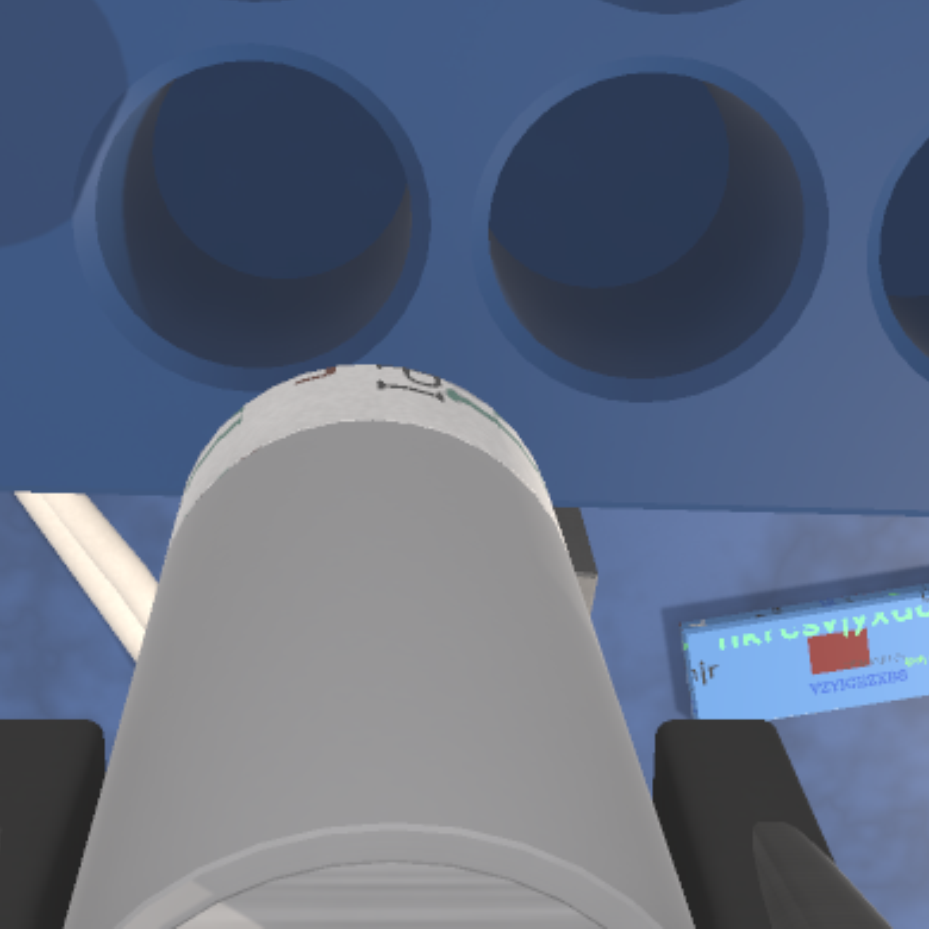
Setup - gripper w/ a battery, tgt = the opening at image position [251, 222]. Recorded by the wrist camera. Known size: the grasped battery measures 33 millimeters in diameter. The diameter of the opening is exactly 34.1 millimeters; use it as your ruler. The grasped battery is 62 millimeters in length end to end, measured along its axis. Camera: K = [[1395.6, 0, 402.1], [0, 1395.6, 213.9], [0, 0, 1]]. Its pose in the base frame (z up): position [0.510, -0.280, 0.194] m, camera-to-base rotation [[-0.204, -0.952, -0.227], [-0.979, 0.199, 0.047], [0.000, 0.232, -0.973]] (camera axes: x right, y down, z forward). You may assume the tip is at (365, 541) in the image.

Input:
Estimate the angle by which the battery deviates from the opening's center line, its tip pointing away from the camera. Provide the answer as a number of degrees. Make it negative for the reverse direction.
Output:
1
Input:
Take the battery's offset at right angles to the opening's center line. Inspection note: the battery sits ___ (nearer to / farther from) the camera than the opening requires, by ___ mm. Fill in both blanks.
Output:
Farther from, 18 mm
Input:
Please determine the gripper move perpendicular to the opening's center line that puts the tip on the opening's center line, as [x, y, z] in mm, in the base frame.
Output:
[23.2, 8.2, 0.0]
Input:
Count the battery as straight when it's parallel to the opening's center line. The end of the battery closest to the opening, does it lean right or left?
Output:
It leans left.
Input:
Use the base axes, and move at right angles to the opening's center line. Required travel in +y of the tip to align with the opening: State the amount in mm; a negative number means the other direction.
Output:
8
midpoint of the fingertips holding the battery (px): (380, 795)
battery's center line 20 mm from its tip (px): (369, 663)
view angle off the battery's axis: 26 degrees
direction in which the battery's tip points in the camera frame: [-0.04, -0.22, 0.97]
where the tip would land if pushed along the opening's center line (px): (373, 409)
